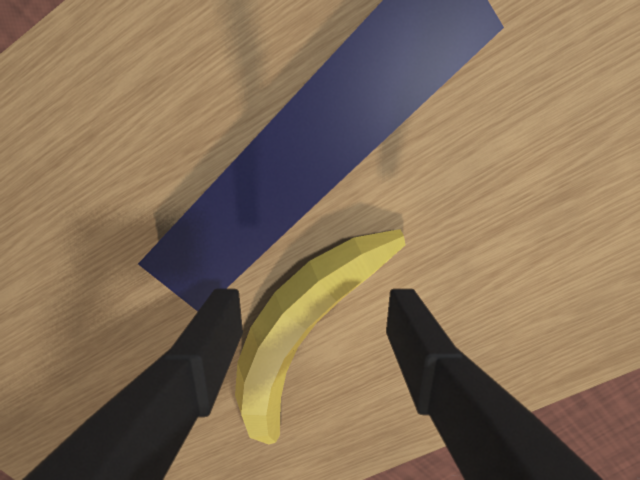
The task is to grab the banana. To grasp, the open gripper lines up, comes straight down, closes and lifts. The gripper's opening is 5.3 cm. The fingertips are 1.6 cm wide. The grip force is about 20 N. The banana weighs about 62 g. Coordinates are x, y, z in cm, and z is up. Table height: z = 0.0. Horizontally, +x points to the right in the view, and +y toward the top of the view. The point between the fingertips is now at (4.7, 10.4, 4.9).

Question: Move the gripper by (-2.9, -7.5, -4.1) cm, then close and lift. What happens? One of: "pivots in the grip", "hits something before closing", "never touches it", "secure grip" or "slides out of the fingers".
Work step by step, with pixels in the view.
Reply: Open fingertips: (221, 384) and (311, 383)
Their height above the table: 0.8 cm
Way in: clear.
The fingers overlap it by 1.6 cm from their tips.
Width at the pads: 2.9 cm
Once gripped, the pads press on it about 5° from head-on.
Weight: about 62 g
Center of mass: (288, 341), 3.9 cm horizontally from the middle of where it's gripped
The pads can hold that.
Answer: secure grip

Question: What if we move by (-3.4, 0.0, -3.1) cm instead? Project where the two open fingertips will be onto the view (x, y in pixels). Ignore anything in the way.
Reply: (185, 275) and (298, 275)

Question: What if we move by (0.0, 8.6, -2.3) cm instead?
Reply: (236, 59) and (389, 61)

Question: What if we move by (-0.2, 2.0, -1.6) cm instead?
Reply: (241, 245) and (375, 245)

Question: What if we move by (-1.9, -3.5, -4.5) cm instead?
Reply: (233, 321) and (327, 321)

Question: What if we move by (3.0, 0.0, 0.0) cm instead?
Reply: (325, 311) and (469, 310)
